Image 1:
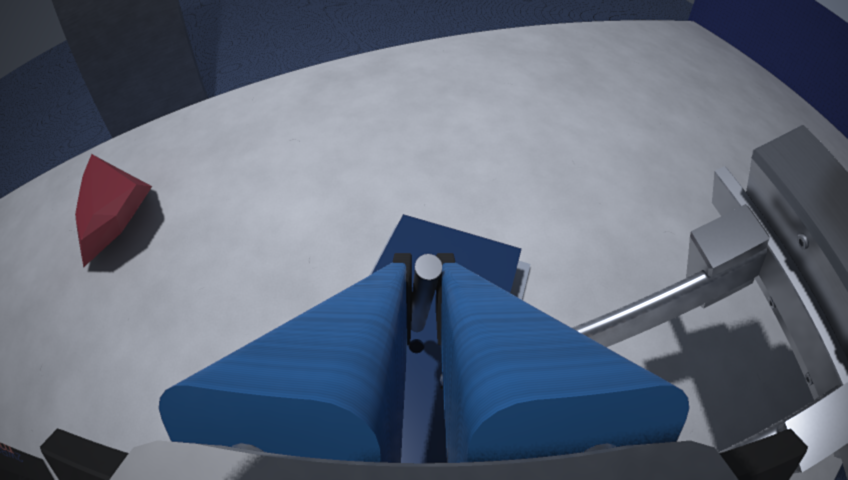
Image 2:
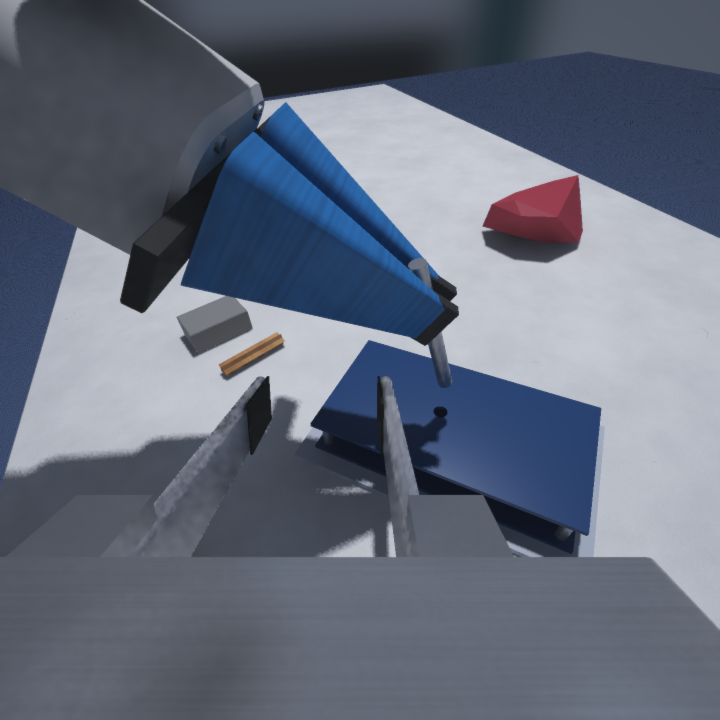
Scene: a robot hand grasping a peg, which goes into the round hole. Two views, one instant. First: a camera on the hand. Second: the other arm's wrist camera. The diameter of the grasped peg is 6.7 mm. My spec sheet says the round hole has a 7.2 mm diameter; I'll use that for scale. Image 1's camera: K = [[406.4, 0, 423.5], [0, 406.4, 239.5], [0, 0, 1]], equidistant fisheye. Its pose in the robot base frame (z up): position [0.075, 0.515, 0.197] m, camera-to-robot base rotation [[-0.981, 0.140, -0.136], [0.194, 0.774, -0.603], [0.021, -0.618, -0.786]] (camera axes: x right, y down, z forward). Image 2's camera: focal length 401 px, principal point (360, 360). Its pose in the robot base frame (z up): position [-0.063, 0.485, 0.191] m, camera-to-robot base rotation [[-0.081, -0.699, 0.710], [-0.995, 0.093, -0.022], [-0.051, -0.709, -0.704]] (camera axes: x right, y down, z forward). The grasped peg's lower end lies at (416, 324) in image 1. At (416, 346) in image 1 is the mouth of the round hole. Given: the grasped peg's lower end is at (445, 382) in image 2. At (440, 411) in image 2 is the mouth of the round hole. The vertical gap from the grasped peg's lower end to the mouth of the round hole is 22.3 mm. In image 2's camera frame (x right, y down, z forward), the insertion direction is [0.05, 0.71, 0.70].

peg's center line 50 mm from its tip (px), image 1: (424, 287)
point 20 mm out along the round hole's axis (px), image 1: (416, 327)
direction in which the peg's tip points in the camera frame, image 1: [-0.06, 0.41, 0.91]
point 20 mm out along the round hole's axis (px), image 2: (444, 385)
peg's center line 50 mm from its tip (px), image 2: (426, 300)
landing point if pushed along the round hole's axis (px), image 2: (440, 411)
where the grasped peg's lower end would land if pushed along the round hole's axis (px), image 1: (416, 345)
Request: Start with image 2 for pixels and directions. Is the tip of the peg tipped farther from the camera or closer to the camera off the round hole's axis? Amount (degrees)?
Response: farther, 4°
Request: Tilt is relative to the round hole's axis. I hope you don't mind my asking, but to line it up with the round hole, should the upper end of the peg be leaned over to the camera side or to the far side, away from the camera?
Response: Far side
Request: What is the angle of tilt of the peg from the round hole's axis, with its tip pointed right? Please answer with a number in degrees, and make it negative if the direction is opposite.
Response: 13
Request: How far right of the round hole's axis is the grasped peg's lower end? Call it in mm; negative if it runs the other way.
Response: 0
